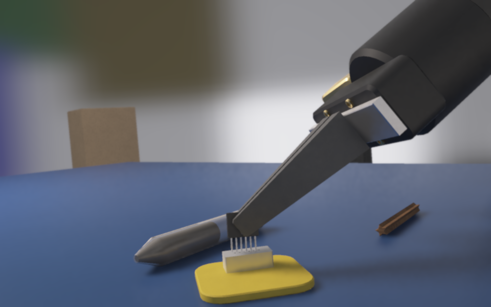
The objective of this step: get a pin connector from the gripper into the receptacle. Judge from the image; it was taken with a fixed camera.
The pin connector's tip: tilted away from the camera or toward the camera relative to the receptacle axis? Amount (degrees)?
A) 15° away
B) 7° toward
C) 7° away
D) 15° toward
B
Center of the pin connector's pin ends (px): [244, 250]
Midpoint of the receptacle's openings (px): [247, 251]
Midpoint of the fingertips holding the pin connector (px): [237, 229]
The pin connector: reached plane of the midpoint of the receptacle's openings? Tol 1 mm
Yes
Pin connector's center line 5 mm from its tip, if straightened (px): [243, 241]
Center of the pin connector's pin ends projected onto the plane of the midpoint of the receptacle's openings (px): [244, 251]
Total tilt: 7°
